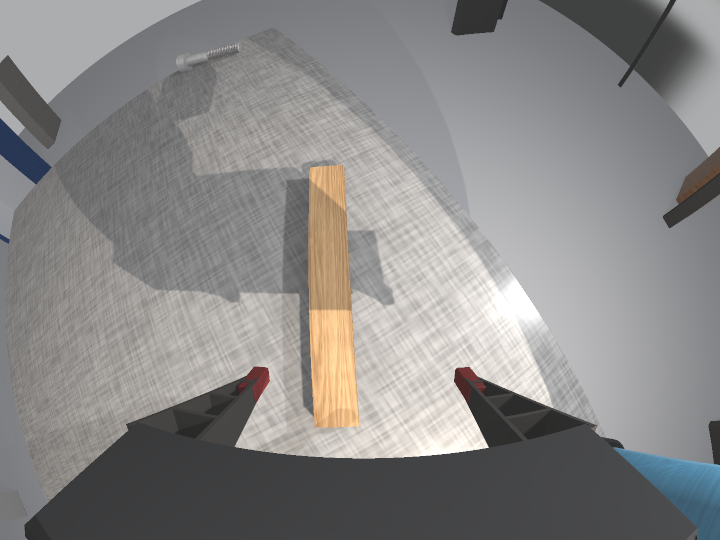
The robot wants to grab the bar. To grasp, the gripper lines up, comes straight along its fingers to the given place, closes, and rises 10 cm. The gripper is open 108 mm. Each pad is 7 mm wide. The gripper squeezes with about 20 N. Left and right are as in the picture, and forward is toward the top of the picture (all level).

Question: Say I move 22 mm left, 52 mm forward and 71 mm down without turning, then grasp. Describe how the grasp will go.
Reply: It's held firmly, and lifts cleanly.

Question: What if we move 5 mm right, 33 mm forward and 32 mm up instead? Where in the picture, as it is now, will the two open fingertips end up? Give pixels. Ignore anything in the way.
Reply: (262, 309) and (478, 309)

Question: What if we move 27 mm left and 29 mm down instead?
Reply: (245, 371) and (401, 376)
